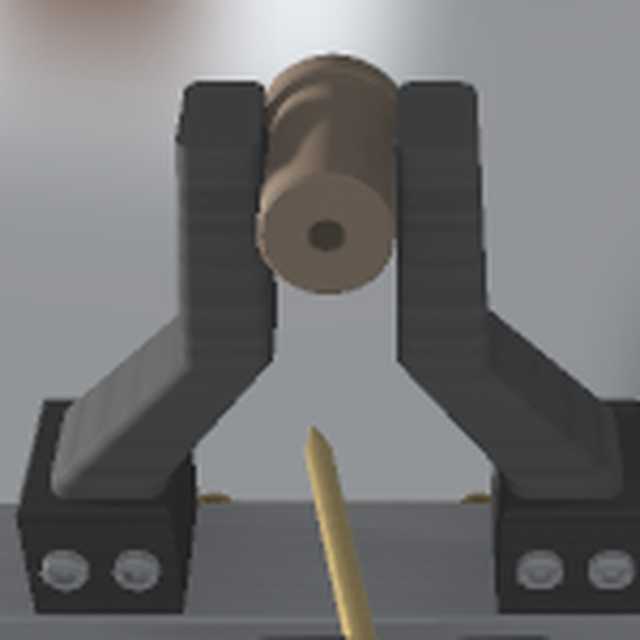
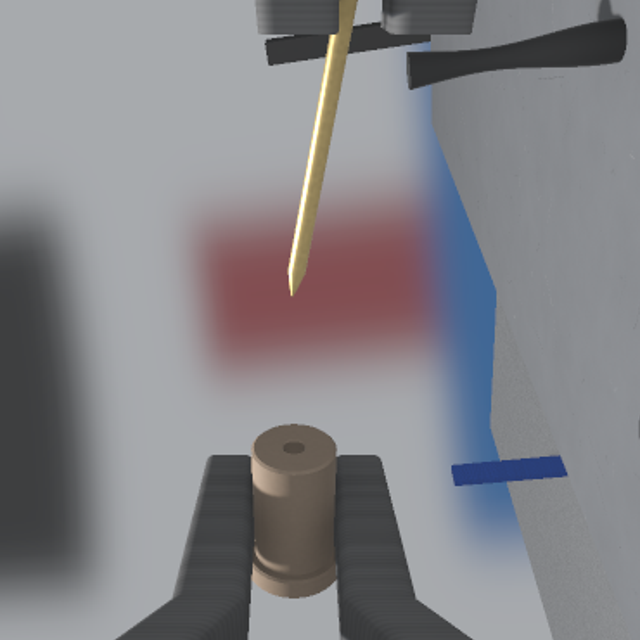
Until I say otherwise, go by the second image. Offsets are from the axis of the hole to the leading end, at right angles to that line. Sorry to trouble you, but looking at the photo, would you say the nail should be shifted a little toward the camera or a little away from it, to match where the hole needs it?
away

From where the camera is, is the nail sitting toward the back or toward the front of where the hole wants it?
front

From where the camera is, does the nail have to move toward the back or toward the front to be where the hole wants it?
back

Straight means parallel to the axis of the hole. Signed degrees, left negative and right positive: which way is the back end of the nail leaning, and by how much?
+10°
